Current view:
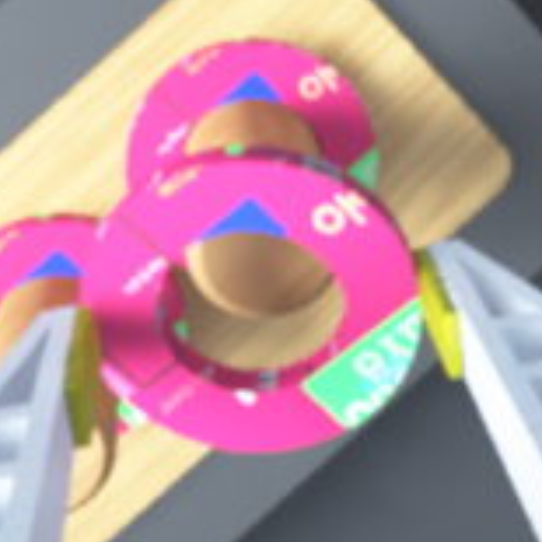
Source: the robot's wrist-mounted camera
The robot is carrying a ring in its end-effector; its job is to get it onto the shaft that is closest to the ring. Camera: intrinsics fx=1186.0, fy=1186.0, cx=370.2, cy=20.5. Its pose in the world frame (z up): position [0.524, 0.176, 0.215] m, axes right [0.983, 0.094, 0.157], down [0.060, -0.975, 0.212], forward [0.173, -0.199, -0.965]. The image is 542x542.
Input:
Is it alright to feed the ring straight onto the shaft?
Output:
Not yet. Swing the ring's rear end 10° right and 7° closer to the camera, pivoting on its leading end. Move the ring 3.0 mm right. Then guide it straight on.
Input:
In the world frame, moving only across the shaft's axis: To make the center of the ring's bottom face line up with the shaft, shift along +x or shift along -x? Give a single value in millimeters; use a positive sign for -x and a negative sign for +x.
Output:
-3.0
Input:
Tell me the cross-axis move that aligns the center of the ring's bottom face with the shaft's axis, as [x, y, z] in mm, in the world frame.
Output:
[3.0, 0.3, 0.0]
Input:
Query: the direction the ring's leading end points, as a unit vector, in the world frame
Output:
[0.14, 0.15, -0.98]
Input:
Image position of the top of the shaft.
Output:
(268, 249)
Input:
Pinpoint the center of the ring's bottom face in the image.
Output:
(254, 291)
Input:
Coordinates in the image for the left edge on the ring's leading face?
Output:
(92, 307)
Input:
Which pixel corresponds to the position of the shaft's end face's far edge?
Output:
(278, 310)
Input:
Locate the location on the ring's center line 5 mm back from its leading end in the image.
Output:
(250, 312)
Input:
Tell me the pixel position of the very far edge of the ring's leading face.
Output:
(280, 425)
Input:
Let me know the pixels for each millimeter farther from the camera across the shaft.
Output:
6.3
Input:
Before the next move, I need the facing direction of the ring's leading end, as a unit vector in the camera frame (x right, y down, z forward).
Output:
[0.00, -0.35, 0.94]
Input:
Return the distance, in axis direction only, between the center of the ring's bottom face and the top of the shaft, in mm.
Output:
13.9
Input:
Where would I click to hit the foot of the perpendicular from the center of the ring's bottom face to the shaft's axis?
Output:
(276, 290)
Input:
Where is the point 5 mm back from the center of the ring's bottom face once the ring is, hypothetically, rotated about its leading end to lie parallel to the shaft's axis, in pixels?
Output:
(256, 308)
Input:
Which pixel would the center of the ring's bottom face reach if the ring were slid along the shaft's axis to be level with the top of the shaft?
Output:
(248, 251)
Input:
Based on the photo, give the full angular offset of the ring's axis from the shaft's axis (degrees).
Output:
12
